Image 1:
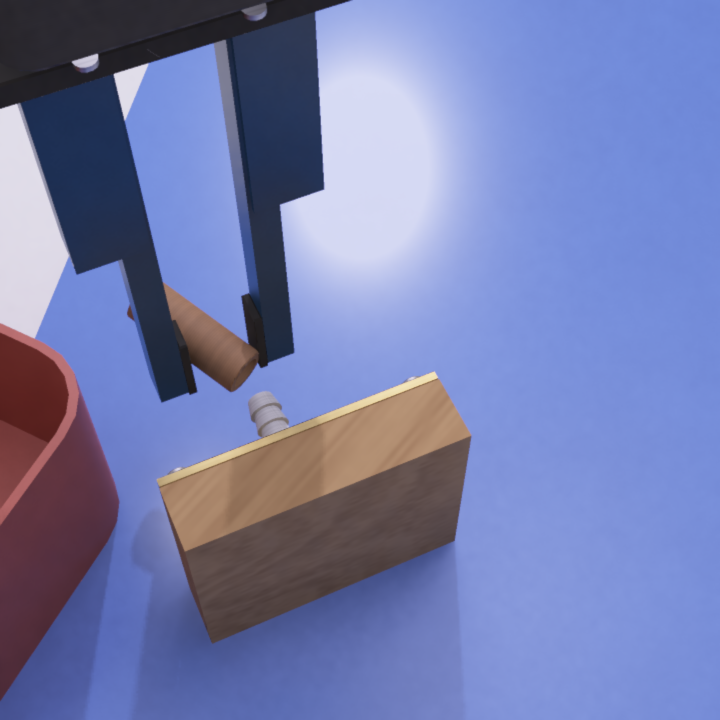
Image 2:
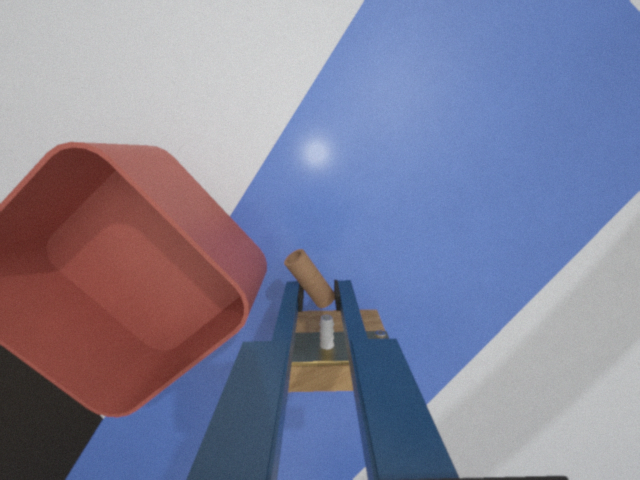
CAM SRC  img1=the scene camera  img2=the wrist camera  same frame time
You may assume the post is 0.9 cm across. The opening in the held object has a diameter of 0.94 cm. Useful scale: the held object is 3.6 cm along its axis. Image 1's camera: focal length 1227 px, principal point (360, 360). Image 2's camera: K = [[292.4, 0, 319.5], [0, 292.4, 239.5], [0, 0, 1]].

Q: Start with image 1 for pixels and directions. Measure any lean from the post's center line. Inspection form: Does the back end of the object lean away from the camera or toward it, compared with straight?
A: The back end leans 17° toward the camera.

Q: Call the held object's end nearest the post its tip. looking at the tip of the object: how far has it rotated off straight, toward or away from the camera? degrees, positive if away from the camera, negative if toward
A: +17°

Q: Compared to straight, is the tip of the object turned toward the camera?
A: No

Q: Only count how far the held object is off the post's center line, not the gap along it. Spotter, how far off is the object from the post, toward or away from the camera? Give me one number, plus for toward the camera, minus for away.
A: -2.4 mm

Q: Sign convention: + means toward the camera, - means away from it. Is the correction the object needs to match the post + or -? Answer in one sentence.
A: The correction is +.

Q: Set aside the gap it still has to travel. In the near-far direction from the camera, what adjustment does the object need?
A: Move it nearer the camera.

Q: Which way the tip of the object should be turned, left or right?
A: It should be turned to the left.
